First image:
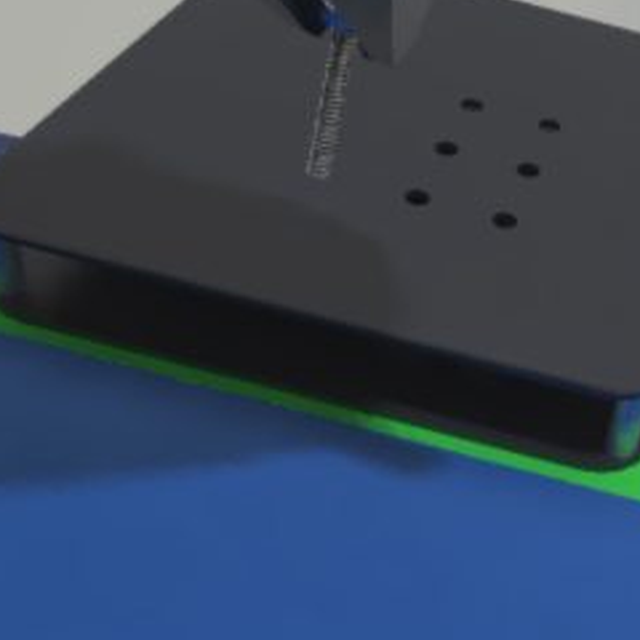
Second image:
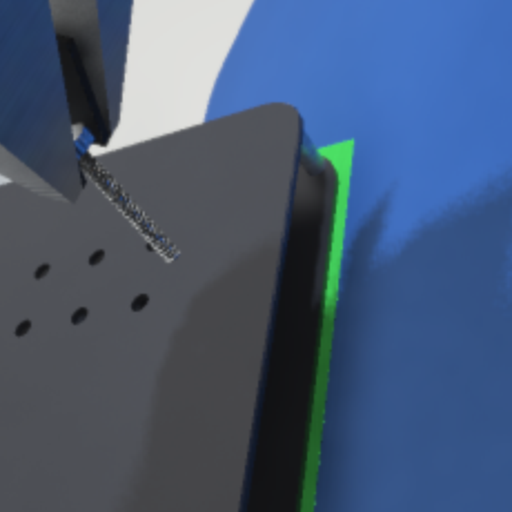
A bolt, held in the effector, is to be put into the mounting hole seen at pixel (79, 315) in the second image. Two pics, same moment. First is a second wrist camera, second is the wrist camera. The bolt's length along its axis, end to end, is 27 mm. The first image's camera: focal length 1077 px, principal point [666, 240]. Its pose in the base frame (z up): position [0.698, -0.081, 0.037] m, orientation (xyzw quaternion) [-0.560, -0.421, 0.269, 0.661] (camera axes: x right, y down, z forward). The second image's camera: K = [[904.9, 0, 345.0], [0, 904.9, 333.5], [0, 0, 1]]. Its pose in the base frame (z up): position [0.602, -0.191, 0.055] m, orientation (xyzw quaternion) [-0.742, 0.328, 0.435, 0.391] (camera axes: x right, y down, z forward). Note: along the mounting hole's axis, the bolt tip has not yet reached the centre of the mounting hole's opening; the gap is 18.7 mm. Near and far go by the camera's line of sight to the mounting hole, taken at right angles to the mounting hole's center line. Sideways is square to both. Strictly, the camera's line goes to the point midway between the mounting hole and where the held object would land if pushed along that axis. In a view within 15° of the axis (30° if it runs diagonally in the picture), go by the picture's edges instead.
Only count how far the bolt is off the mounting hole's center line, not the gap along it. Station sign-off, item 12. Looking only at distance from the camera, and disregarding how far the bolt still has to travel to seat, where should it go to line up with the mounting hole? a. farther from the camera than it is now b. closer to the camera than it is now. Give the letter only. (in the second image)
a
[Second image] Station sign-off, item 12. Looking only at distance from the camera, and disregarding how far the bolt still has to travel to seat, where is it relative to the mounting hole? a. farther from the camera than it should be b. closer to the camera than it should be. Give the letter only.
b
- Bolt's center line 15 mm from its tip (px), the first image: [334, 84]
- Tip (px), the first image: [317, 172]
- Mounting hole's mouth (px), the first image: [446, 148]
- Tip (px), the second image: [173, 256]
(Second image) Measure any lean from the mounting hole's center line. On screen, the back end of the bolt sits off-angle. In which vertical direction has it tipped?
Up
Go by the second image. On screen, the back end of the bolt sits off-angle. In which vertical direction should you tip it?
Down
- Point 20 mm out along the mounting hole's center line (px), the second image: [13, 259]
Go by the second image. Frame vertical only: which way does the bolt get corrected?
Toward the bottom
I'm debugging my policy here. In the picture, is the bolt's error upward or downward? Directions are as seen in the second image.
Upward
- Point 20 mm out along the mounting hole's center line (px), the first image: [454, 53]
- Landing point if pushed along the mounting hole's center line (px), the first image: [318, 269]
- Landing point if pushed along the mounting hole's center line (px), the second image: [229, 315]
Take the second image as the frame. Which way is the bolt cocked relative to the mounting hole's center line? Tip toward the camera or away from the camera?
Toward
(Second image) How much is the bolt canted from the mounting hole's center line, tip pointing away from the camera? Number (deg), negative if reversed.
-9
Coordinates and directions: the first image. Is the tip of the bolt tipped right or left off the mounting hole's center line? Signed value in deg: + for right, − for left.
-9
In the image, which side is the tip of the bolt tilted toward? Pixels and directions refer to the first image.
Left
